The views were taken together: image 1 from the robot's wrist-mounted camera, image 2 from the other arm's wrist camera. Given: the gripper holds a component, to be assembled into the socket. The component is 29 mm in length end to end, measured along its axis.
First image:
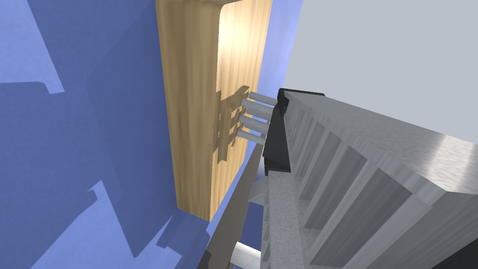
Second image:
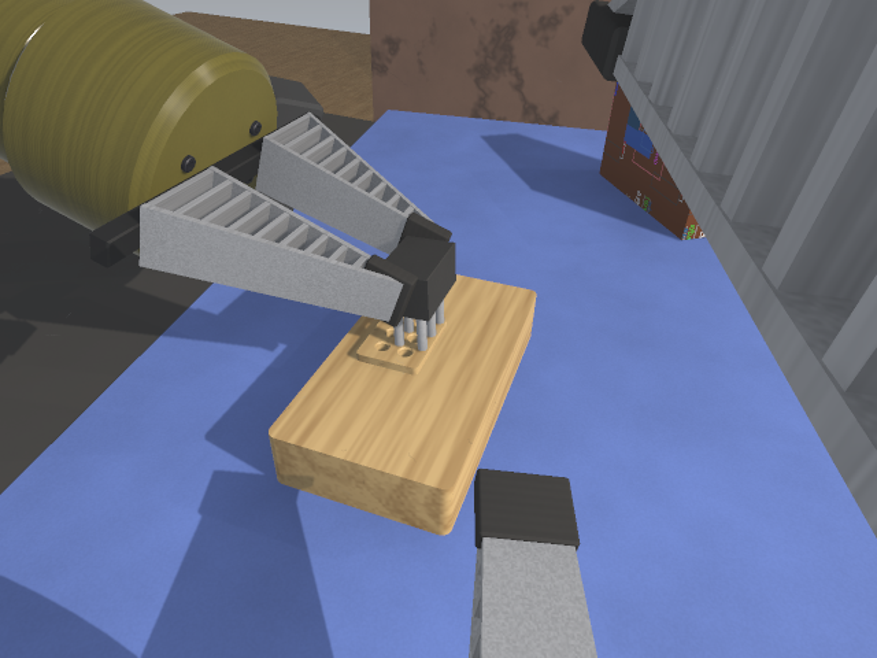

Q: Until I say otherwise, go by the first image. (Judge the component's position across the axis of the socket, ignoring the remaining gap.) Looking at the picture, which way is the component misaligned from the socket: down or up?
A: Up
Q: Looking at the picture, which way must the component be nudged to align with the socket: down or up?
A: Down
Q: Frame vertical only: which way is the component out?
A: Toward the top
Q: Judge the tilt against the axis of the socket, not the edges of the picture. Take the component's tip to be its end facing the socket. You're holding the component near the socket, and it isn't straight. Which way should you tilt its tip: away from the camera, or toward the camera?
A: toward
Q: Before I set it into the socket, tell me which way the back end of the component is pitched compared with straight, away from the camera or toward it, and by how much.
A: Toward the camera by 3°
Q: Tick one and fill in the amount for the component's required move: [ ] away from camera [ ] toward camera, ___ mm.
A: Toward camera, 2 mm
